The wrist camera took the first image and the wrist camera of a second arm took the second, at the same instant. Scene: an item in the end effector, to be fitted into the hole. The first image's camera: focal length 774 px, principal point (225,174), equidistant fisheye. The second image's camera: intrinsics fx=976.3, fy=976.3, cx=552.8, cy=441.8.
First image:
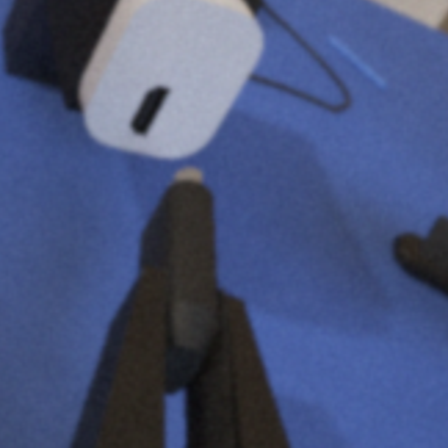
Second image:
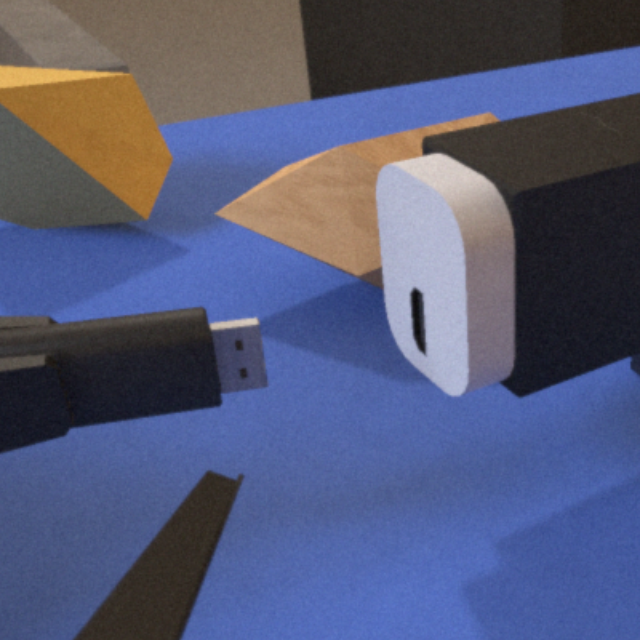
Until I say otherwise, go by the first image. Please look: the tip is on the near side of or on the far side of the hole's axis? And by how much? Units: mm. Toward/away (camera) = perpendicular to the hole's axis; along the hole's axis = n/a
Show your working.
The first image: tip at (177,192), hole at (148,110)
The second image: tip at (262,350), hole at (418,320)
Let g be the gap along the axis, d the offset away from the first image's camera, and s the offset to the right in the first image
s ≈ 0.3 mm
In the first image it looks 18.1 mm out along the axis: 0.62 g + 0.78 d = 18.1
In the second image it looks 30.4 mm out along the axis: 0.91 g - 0.06 d - 0.41 s = 30.4
Solving: g = 33.3 mm, d = -3.3 mm
Final answer: Near side, 3.3 mm
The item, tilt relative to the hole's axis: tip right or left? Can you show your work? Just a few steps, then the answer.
Tip at (177,192)
30 mm back along its center line: (175,288)
If it were straight, that would be at (214,301)
The difference has a component of 32.5 px left
At about 5.53 px/mm, that's 32.5 / 5.53 = 5.9 mm
Its tail end leans asin(5.9 / 30) = 11° that way, so its tip points right
Final answer: Right
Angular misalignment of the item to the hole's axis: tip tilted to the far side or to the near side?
Far side
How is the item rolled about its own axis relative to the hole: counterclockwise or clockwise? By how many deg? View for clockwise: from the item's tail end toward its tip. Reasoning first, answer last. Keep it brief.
Across its tip, its midline runs from (167,188) to (186,196)
Matched to the hole, that would run from (167,188) to (186,196)
So it's rolled about 0°
Final answer: 0°
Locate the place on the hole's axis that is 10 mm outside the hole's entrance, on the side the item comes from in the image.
(156,135)
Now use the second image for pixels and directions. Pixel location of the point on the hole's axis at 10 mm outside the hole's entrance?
(375,333)
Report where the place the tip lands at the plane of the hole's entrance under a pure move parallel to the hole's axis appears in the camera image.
(413,305)
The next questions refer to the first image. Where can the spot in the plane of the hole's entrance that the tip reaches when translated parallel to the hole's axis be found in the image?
(146,100)
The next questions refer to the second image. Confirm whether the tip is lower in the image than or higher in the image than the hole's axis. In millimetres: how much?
Higher, 3.2 mm
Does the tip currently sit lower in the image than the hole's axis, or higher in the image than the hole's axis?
Higher
